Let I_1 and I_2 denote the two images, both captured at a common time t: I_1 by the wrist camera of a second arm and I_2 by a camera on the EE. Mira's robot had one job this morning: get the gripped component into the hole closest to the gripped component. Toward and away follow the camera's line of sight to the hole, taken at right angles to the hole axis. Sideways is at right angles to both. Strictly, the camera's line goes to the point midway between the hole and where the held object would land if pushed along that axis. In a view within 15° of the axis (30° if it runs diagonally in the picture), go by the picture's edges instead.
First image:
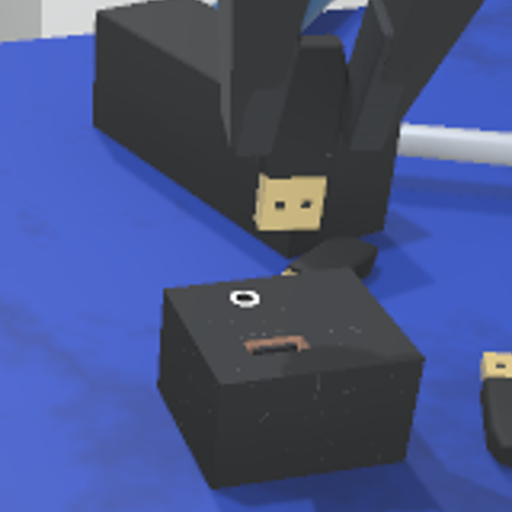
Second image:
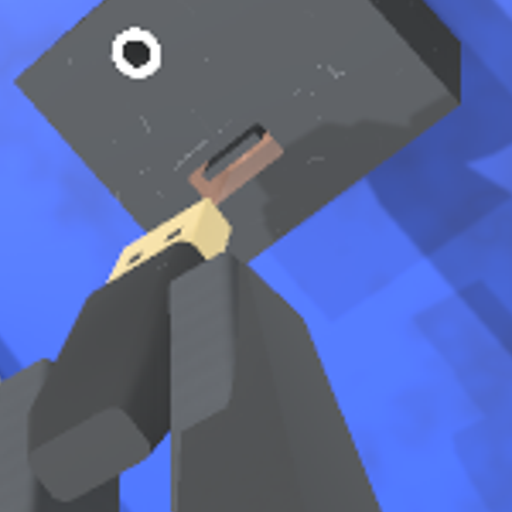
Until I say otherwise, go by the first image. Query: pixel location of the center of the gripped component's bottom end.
(286, 224)

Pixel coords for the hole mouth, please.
(276, 345)

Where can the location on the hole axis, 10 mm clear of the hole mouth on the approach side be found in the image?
(282, 303)

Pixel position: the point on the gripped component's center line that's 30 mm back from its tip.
(307, 81)

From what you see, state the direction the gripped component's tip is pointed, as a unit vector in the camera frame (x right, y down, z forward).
[-0.03, 0.79, 0.61]

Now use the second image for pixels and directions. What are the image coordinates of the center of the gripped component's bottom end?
(177, 238)

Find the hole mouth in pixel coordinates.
(235, 165)

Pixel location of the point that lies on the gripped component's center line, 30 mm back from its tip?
(111, 399)

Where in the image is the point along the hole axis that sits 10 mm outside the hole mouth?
(220, 196)

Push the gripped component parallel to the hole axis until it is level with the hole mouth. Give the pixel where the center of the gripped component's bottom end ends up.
(222, 149)

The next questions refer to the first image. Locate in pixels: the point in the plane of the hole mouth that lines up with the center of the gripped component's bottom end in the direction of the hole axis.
(272, 338)

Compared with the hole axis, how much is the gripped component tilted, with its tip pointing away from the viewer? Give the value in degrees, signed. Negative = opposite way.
2

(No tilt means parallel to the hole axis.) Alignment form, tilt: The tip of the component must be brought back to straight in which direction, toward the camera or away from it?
The tip must be brought back 2° toward the camera.

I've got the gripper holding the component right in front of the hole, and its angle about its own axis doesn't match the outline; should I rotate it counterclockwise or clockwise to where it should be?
Rotate it 6° counterclockwise.

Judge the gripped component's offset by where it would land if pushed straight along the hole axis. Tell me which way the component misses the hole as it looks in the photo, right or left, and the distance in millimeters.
Left, 1.0 millimeters

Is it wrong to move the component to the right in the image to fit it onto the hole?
No

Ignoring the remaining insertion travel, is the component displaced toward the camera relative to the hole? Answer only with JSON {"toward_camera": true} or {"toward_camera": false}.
{"toward_camera": false}

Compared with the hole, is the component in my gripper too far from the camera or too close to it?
It's too far from the camera.

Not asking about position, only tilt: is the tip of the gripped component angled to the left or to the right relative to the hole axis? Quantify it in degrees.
Left, 1°

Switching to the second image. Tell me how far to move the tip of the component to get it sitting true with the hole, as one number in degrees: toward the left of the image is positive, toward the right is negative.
-2°
